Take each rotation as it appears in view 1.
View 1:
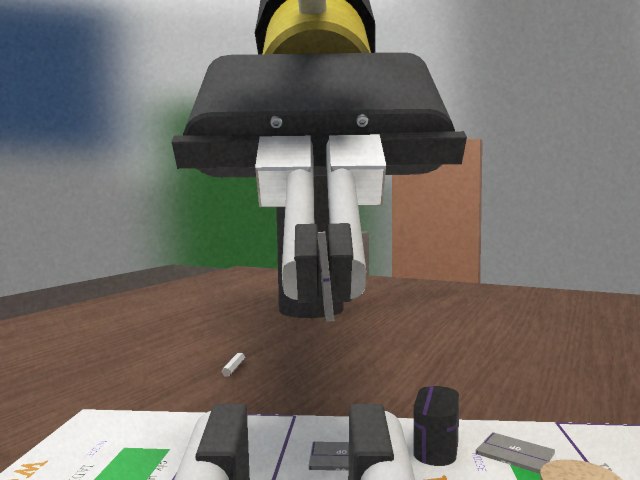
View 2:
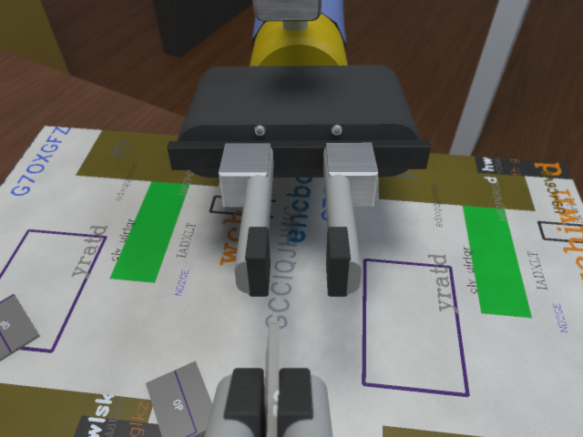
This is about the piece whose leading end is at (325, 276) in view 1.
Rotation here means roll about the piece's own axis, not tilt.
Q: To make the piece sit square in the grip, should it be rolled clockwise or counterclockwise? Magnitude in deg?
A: Clockwise, 5°
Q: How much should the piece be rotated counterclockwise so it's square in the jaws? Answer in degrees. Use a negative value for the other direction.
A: -5
